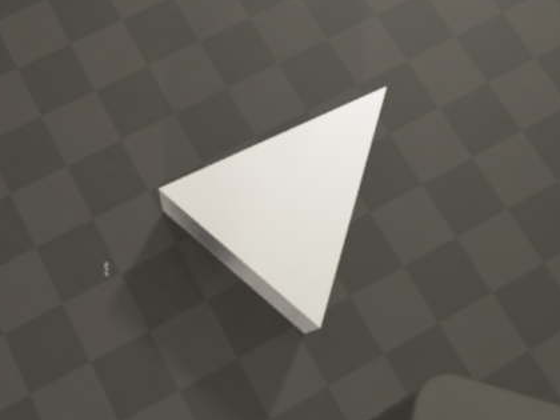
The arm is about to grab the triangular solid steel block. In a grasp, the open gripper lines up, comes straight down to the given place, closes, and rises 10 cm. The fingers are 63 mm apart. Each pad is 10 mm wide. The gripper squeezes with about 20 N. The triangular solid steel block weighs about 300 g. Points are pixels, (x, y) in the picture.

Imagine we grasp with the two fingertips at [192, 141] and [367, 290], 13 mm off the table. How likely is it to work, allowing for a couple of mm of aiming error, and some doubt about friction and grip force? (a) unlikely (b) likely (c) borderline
b
